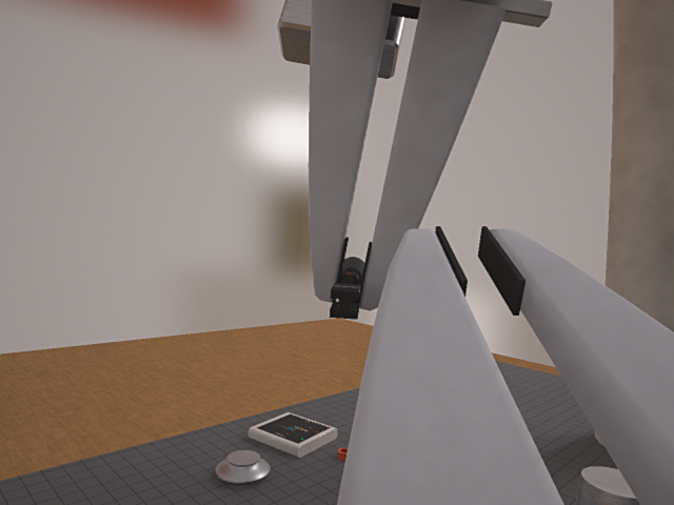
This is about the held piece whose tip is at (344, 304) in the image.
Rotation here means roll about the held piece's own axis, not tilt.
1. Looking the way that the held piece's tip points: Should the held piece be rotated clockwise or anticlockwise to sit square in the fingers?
Anticlockwise
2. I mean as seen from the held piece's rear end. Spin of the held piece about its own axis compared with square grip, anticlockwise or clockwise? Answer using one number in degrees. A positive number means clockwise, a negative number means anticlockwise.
8
